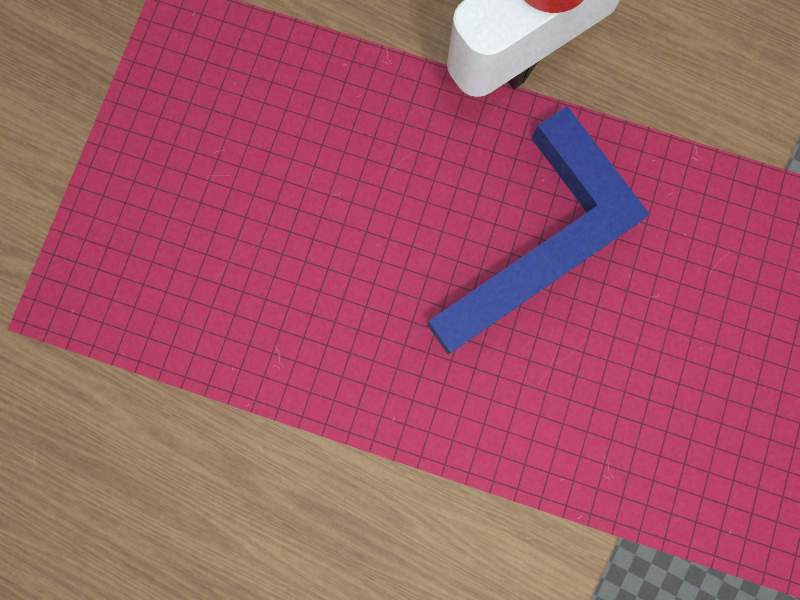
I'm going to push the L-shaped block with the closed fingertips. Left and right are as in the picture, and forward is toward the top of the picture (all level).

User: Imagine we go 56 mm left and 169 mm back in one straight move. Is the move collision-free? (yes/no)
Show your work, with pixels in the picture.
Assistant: Path of the gripper's tip: (514, 82) to (438, 318)
Height above the table: 9 mm to 9 mm
After 169 mm, a finger hits the L-shaped block at (456, 302).
Answer: no
